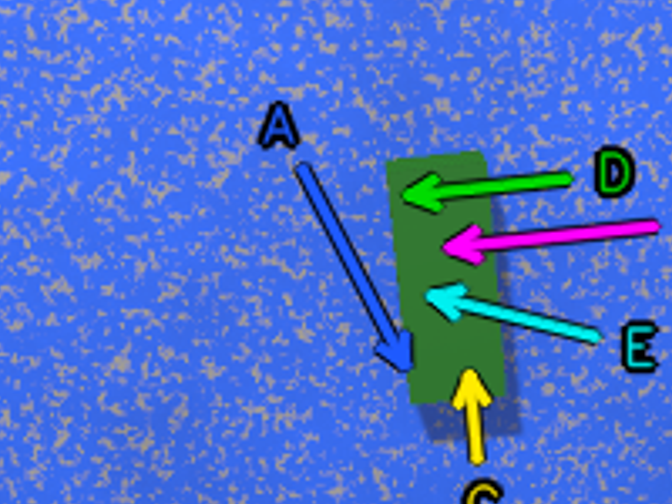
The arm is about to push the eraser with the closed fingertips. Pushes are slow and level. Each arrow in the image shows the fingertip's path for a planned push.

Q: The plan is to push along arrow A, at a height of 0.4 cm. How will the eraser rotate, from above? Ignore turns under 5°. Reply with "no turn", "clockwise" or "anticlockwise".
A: anticlockwise

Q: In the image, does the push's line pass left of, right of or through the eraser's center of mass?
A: Left of it

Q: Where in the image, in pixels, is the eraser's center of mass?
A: (445, 277)

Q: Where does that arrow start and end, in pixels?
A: From (302, 168) to (405, 365)
